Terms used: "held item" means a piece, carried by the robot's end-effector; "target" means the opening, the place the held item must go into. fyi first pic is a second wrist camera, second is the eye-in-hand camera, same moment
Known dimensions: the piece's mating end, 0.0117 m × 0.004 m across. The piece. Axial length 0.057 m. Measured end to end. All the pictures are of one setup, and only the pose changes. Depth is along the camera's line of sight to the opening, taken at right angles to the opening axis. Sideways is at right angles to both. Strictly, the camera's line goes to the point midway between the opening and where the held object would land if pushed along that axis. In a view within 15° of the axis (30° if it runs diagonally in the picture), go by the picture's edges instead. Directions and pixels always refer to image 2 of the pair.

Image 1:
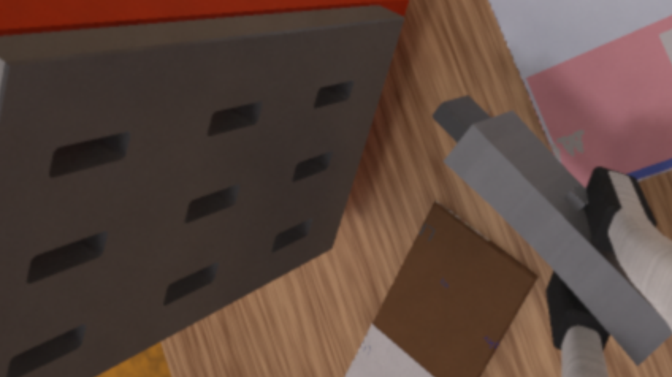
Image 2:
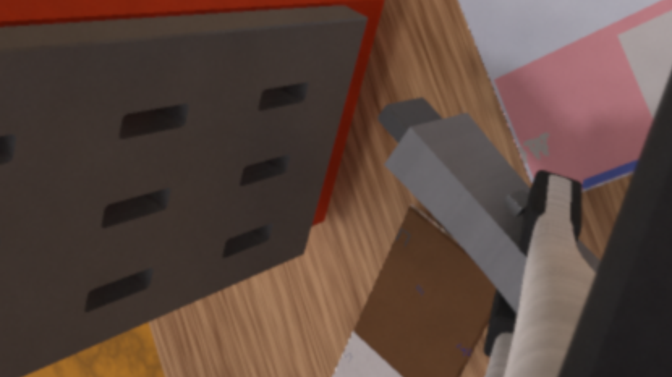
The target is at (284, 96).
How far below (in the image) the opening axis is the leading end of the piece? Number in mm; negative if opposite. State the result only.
-9
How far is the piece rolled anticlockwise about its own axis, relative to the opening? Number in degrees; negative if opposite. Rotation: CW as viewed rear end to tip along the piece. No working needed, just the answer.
0

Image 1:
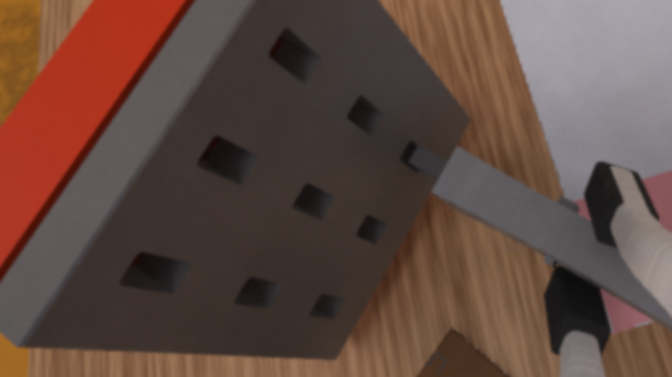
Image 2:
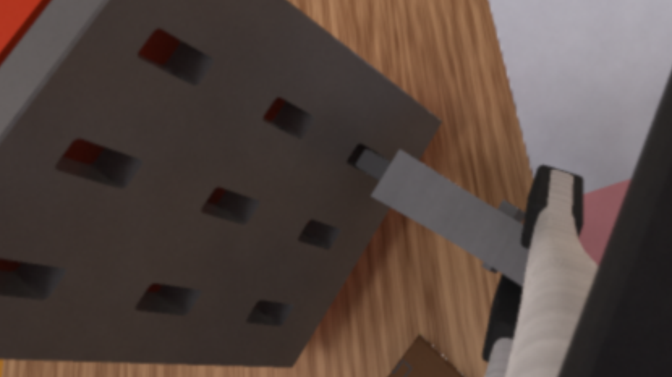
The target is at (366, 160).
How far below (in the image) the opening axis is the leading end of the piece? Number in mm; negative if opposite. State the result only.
0
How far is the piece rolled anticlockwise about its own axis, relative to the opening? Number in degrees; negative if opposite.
0

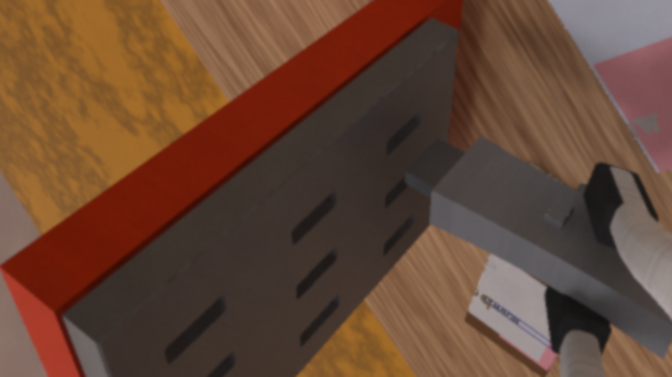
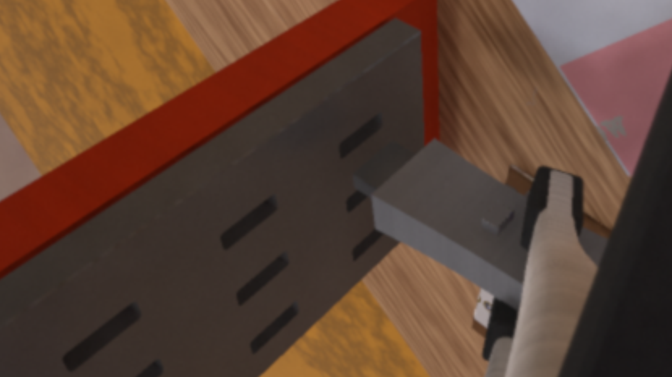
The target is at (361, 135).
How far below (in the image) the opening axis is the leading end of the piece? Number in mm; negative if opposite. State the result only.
4
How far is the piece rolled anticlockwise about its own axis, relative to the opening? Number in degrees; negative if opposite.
1

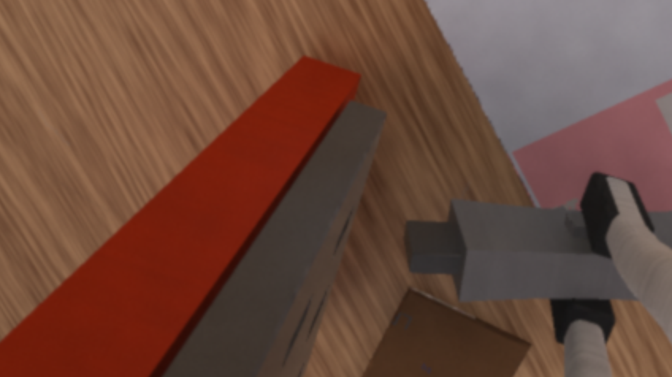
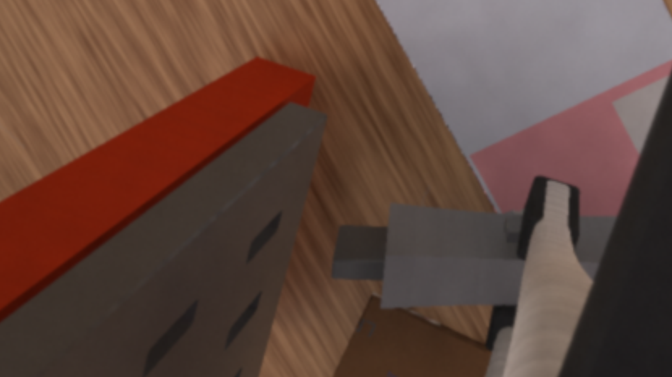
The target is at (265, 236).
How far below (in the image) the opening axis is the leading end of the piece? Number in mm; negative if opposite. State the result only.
-1
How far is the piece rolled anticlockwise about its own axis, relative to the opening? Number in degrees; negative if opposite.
0
